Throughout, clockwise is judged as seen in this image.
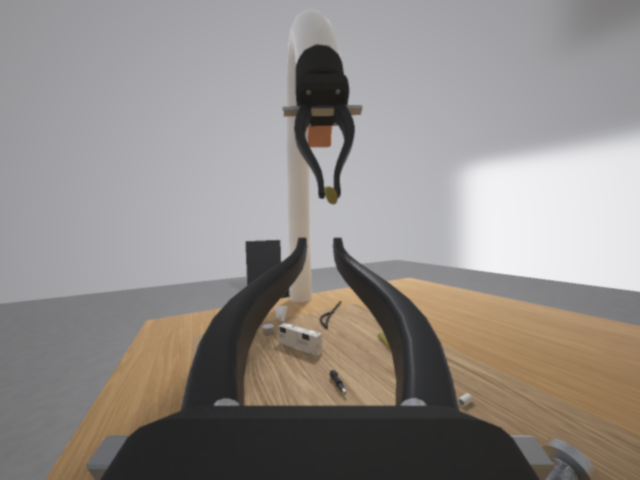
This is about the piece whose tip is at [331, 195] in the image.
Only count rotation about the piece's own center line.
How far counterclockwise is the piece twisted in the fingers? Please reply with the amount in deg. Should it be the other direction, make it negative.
20

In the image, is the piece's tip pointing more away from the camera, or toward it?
Toward
